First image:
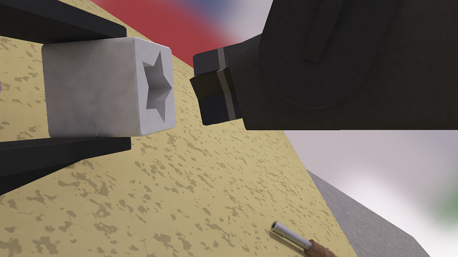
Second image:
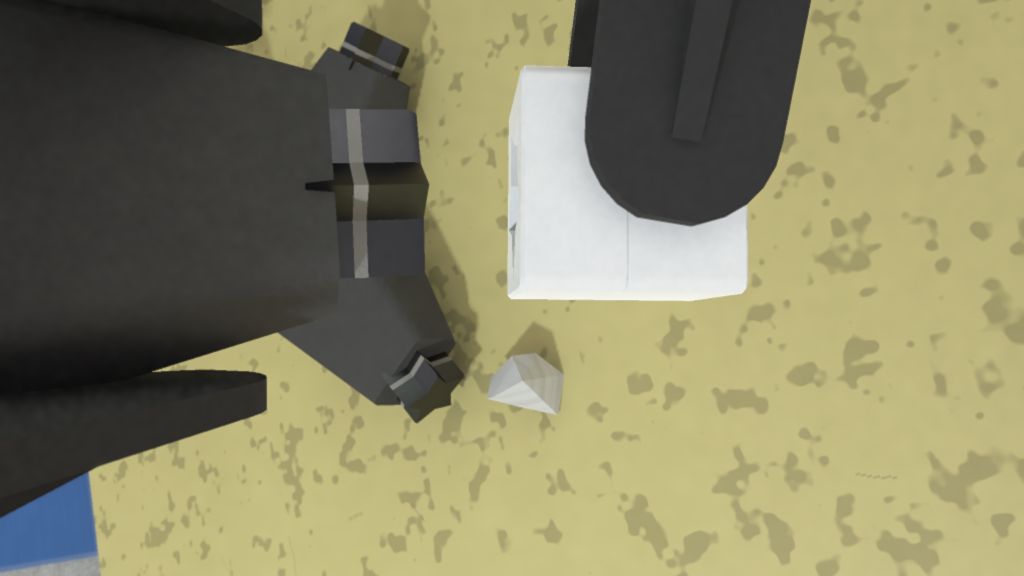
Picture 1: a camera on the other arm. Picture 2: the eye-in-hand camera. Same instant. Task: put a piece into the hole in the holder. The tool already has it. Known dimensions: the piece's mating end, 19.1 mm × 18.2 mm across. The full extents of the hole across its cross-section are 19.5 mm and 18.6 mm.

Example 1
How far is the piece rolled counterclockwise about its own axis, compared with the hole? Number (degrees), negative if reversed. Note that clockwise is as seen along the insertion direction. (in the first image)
16
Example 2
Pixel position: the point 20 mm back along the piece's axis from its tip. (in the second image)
x=241, y=199
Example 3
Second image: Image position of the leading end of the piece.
x=417, y=195
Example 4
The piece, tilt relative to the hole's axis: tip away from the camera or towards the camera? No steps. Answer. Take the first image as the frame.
towards
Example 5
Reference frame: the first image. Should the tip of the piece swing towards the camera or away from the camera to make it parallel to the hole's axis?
away
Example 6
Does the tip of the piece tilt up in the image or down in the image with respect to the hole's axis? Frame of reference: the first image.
down
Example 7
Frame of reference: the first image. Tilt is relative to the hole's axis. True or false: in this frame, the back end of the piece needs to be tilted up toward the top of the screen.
False
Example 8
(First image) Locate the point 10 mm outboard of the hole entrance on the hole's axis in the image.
x=195, y=85
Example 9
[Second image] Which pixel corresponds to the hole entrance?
x=513, y=193
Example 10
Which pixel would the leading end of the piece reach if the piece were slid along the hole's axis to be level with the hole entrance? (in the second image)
x=512, y=196
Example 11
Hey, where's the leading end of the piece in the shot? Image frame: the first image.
x=200, y=94
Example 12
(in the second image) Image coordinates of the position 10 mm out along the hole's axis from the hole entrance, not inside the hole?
x=428, y=191
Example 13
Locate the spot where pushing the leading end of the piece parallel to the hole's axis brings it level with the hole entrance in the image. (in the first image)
x=158, y=96
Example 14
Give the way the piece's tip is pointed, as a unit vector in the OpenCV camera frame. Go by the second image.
[0.97, -0.05, 0.25]
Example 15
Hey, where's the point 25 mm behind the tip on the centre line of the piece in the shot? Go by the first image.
x=299, y=70
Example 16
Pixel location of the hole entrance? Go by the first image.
x=157, y=87
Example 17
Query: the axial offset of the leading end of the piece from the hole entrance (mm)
11
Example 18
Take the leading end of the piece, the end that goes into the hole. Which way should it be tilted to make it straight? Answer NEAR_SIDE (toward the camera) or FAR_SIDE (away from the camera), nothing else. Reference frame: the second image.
NEAR_SIDE
